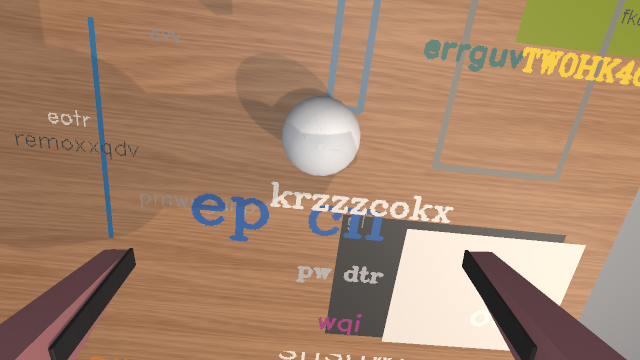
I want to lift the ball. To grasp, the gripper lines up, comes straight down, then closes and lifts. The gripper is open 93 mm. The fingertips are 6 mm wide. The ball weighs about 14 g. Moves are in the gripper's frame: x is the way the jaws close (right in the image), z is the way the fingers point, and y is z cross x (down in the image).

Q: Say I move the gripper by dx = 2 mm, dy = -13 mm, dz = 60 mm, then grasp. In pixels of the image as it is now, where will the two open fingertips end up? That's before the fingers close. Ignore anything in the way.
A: [195, 148] and [418, 151]

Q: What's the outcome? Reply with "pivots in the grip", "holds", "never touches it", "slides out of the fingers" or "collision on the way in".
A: slides out of the fingers

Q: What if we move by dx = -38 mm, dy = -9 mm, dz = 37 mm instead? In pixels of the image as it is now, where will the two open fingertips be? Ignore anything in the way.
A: [65, 176] and [325, 179]

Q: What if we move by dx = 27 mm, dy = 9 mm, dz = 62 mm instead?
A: [258, 196] and [467, 198]
